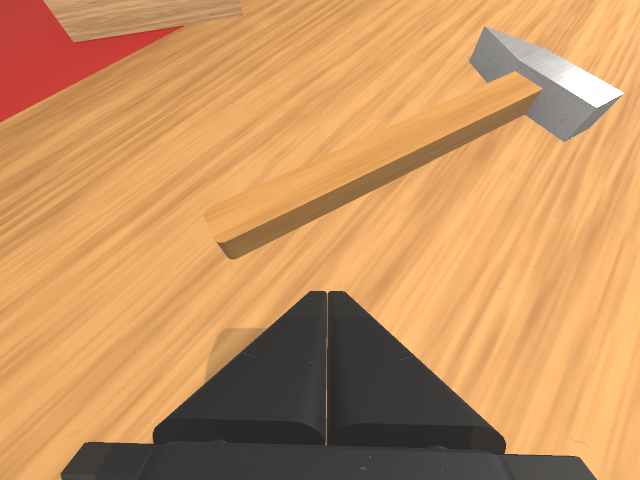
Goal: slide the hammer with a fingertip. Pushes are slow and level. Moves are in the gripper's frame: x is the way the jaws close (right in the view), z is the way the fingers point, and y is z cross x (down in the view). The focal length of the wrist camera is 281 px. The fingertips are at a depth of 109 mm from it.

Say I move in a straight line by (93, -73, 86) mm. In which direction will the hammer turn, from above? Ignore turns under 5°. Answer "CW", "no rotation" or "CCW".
CW
